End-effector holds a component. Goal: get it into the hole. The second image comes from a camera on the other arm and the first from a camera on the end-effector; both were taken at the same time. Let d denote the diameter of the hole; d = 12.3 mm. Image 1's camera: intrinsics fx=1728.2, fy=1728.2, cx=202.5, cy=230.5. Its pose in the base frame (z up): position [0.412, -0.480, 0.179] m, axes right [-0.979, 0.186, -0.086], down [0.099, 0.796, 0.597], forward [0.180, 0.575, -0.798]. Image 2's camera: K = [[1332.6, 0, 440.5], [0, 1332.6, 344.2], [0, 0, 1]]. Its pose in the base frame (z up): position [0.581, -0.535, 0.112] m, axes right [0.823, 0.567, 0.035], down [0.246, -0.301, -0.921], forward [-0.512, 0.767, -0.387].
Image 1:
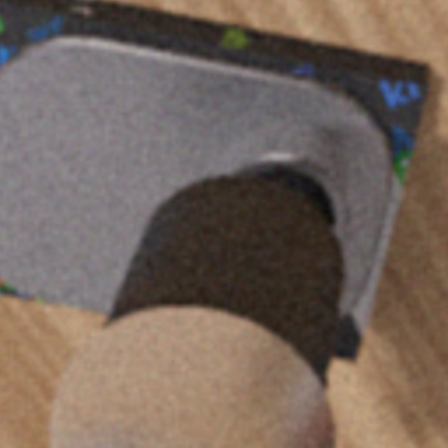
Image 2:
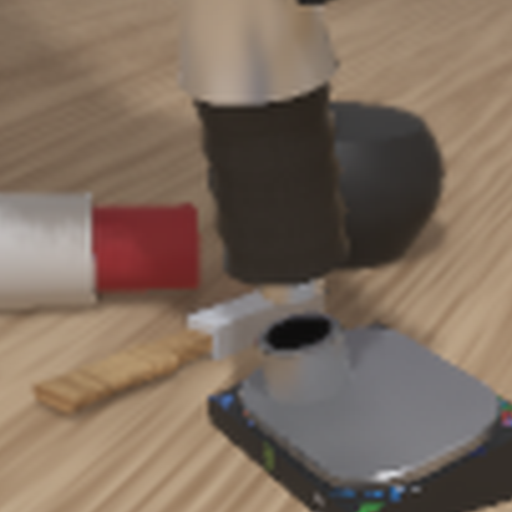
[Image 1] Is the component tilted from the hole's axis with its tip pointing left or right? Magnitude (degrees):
right, 6°
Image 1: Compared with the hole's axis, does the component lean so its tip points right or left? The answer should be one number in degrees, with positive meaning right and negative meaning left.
6
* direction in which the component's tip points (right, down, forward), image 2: [0.07, 0.83, 0.55]
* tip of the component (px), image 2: [291, 287]
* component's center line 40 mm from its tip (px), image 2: [258, 66]
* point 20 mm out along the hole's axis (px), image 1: [279, 299]
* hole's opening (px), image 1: [281, 218]
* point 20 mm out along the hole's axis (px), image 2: [276, 231]
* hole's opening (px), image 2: [298, 332]
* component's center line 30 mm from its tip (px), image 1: [207, 383]
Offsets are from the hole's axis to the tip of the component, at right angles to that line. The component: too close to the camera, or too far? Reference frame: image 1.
Too close
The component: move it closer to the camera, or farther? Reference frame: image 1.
Farther
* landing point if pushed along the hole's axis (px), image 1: [250, 202]
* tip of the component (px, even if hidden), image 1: [248, 243]
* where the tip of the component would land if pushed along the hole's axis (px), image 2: [303, 342]
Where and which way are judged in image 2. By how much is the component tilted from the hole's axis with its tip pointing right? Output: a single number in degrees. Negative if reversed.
-3
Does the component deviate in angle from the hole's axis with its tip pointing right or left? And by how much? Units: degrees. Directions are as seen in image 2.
left, 3°
